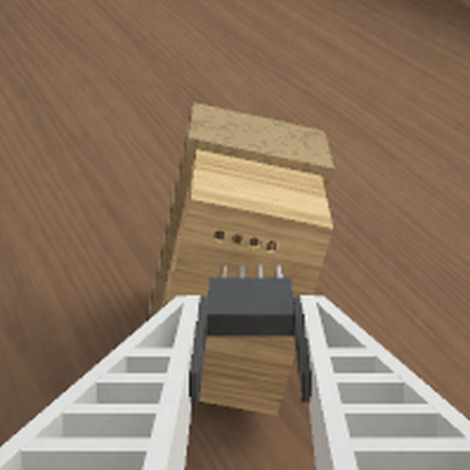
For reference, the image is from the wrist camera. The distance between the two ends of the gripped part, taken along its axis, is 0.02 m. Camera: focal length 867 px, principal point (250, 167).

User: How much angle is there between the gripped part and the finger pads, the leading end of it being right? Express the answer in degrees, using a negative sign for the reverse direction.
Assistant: 0

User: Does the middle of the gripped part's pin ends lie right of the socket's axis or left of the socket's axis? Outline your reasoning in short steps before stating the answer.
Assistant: Leading end at (250, 268), socket at (245, 241)
Gap along the axis ≈ 5.4 mm
Pushed straight in, it lands at (249, 254)
Its miss has a component of 3.9 px right
Scale that way ≈ 5.06 px/mm
Offset = 3.9 / 5.06 = 0.8 mm
Answer: right

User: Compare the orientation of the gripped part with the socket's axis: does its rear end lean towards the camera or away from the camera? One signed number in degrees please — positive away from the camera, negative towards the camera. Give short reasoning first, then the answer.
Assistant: If it were straight, the gripped part would be seen about 29° from end-on
It's seen about 30° from end-on
Its rear end leans 30 - 29 = 1° away from the camera, so its leading end points towards the camera
Answer: 1

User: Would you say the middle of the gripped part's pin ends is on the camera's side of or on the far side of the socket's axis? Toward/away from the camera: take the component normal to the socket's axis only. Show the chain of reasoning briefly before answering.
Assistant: Leading end at (250, 268), socket at (245, 241)
Gap along the axis ≈ 5.4 mm
Pushed straight in, it lands at (249, 254)
Its miss has a component of 13.4 px away from the camera
Scale that way ≈ 4.49 px/mm
Offset = 13.4 / 4.49 = 3.0 mm
Answer: far side

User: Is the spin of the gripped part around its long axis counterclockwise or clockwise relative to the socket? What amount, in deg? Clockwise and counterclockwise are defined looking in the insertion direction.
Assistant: 13° counterclockwise

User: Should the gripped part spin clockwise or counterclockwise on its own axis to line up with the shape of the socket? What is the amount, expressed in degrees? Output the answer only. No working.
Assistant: 13° clockwise

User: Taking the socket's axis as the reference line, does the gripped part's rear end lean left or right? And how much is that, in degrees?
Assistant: 1° left
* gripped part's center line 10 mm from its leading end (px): (250, 295)
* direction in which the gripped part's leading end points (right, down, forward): [0.00, -0.39, 0.92]
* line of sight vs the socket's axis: 27°
